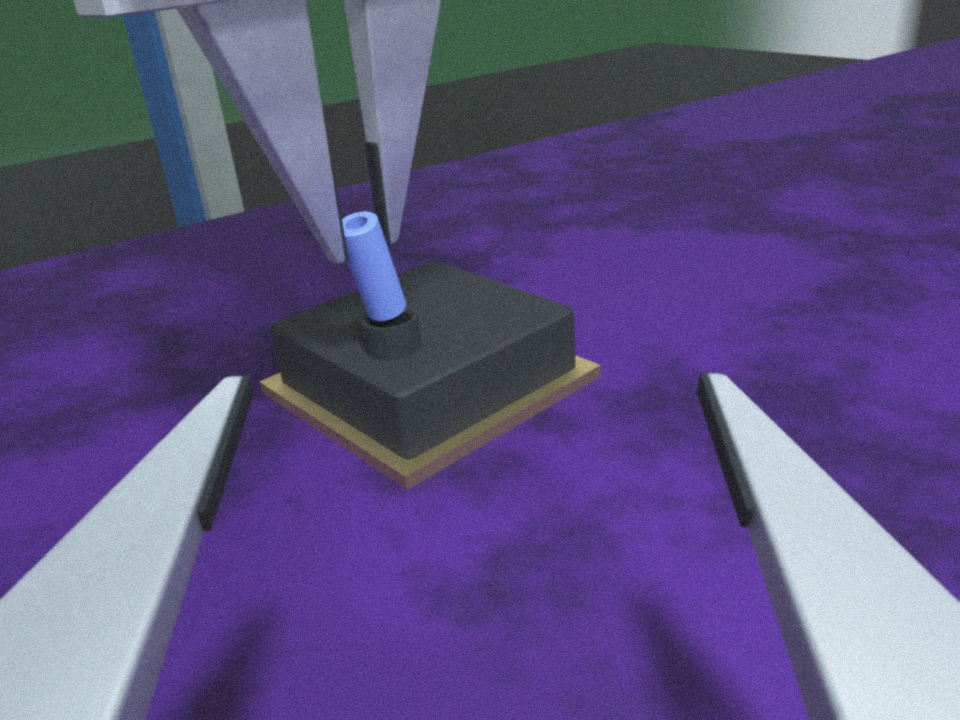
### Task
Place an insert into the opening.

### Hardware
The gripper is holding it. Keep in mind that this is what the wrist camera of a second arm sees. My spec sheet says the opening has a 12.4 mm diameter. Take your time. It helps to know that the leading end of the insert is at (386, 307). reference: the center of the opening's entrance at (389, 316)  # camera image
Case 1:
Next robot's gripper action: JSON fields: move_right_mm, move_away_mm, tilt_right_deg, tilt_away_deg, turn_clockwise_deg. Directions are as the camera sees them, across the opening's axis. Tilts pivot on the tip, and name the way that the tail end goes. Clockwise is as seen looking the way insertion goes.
{"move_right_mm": 0.4, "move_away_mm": 1.0, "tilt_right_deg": 9, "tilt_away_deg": 12, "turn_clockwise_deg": 0}
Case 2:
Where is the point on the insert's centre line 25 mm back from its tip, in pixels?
(361, 237)
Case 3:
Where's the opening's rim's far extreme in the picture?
(388, 308)
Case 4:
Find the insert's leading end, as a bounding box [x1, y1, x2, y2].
[367, 295, 406, 320]
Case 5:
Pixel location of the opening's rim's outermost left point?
(368, 319)
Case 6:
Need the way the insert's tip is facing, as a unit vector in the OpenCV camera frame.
[0.20, 0.73, 0.65]
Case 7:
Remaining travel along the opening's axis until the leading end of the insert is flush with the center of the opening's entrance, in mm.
3 mm
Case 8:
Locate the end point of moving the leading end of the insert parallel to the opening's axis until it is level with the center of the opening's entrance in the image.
(388, 318)
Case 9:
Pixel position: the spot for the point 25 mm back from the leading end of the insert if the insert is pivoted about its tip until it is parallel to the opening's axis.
(374, 226)
